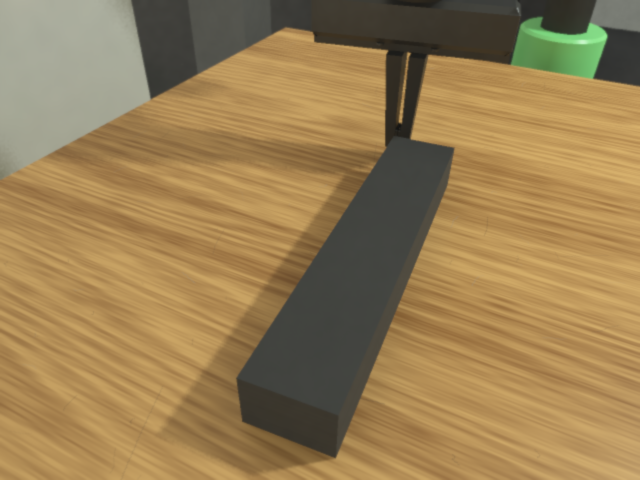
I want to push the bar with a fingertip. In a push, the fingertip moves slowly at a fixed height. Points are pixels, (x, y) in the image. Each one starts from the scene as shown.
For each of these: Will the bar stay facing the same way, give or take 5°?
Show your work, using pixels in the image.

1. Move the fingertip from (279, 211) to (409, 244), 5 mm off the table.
Center of mass: (372, 253)
Looking along the push, its line passes 26 mm left of the center of mass.
Pushing on the left turns it clockwise.
Answer: No.

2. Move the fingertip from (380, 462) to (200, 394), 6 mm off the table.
Center of mass: (372, 253)
Looking along the push, its line passes 104 mm left of the center of mass.
Pushing on the left turns it clockwise.
Answer: No.

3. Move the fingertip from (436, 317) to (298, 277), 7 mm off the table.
Center of mass: (372, 253)
Looking along the push, its line passes 25 mm left of the center of mass.
Pushing on the left turns it clockwise.
Answer: No.
